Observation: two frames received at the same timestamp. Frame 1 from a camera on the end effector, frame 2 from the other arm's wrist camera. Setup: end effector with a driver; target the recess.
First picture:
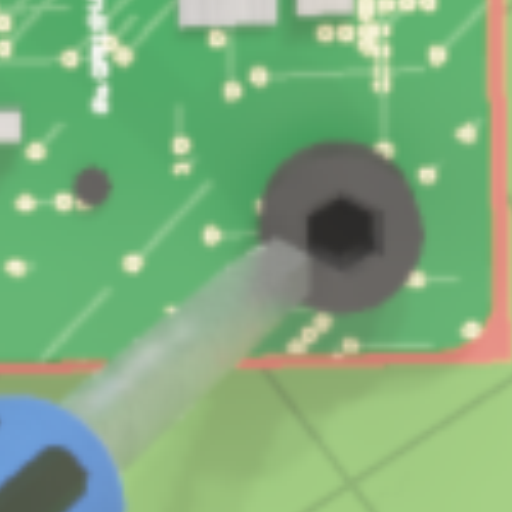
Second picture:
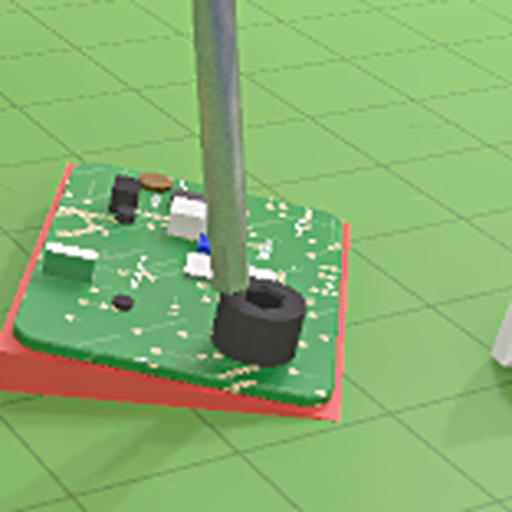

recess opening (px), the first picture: (341, 235)
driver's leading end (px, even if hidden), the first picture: (278, 272)
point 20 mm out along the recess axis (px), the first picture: (349, 278)
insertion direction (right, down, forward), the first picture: [0.18, -0.18, 0.97]
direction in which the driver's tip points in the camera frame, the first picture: [0.41, -0.18, 0.89]
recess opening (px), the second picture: (264, 297)
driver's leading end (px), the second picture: (231, 286)
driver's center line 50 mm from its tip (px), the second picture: (215, 22)
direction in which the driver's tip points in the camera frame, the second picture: [0.04, 0.87, 0.50]
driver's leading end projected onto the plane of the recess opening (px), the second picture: (228, 298)
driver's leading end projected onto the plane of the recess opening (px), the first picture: (278, 267)
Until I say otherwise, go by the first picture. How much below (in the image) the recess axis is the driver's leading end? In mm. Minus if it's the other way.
3.6
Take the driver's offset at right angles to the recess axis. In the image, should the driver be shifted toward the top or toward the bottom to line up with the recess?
Toward the top
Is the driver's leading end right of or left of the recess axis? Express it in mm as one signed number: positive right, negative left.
-6.3
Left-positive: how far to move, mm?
-6.3 mm
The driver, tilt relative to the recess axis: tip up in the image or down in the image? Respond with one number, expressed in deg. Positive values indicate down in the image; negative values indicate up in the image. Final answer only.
-0.6
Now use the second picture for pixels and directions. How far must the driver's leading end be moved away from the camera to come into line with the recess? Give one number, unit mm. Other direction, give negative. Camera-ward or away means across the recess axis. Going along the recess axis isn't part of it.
3.4
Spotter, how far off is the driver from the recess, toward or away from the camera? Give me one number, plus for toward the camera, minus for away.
+3.4 mm
